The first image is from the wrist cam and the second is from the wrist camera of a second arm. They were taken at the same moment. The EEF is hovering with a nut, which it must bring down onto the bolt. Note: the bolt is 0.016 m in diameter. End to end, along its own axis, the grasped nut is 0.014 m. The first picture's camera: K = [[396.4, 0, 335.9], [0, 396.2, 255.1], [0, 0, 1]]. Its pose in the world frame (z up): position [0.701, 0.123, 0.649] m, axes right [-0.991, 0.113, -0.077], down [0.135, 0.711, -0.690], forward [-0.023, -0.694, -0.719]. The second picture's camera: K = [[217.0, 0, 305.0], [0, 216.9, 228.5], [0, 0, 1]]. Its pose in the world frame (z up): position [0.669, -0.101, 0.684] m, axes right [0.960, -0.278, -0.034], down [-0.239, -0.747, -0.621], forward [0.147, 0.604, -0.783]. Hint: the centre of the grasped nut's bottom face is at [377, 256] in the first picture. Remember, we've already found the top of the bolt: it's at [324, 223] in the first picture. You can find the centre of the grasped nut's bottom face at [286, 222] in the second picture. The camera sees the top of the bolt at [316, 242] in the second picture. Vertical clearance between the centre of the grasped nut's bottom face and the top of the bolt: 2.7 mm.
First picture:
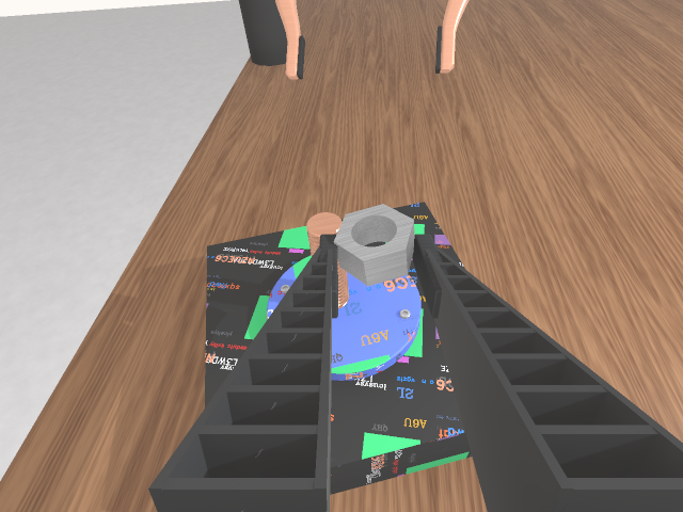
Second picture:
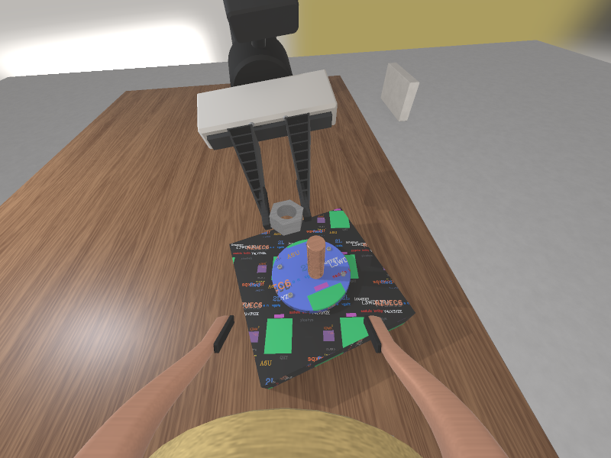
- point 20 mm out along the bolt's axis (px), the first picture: [319, 185]
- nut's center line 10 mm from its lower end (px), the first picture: [374, 237]
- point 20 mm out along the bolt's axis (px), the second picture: [316, 227]
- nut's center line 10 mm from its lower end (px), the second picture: [286, 214]
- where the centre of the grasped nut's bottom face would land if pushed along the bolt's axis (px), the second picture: [287, 224]
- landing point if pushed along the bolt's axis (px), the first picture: [377, 261]
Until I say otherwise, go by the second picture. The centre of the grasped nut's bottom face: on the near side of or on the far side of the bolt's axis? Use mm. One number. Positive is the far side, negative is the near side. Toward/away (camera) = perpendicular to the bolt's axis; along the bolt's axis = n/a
21.9
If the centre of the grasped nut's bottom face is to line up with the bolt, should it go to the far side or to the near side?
near side
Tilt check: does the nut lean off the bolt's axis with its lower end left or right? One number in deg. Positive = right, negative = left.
-5
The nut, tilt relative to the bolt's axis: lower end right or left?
left
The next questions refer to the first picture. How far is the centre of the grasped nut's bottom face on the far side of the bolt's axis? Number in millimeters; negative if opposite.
-24.5
